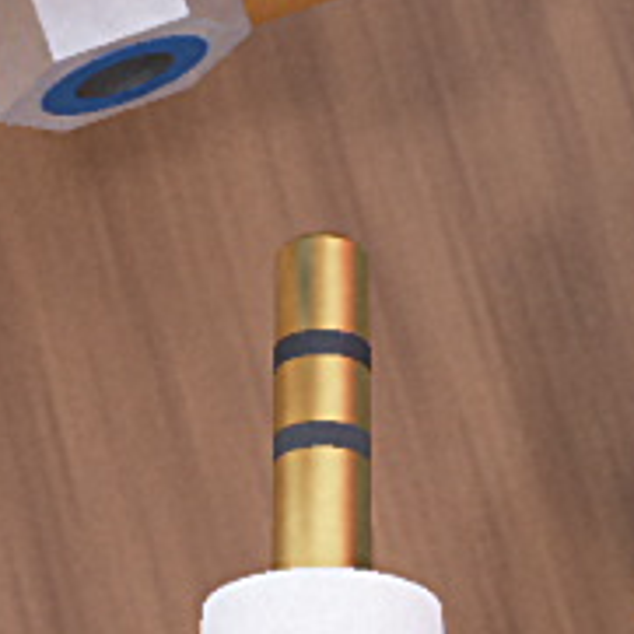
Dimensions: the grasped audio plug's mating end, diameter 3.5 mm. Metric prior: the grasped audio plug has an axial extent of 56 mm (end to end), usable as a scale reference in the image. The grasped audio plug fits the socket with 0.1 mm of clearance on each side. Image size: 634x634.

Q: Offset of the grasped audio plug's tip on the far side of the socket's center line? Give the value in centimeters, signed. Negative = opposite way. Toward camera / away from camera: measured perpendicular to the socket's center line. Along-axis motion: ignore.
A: 0.82

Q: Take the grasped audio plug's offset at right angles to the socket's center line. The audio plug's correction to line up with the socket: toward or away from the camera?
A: Toward

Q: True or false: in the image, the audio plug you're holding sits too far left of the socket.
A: False

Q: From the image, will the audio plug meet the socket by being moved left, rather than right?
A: Yes

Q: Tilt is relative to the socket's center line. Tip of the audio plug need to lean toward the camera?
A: Yes

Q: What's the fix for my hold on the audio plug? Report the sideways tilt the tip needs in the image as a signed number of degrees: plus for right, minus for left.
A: -19°

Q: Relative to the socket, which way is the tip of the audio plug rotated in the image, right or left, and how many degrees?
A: Right, 19 degrees
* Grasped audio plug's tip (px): (322, 246)
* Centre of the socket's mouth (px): (124, 75)
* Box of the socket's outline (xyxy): [74, 51, 174, 98]
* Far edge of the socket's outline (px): (131, 89)
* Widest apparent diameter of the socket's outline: 107 px
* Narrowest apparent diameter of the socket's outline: 31 px
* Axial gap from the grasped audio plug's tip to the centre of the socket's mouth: 0.65 cm
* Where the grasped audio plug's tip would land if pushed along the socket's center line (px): (261, 89)
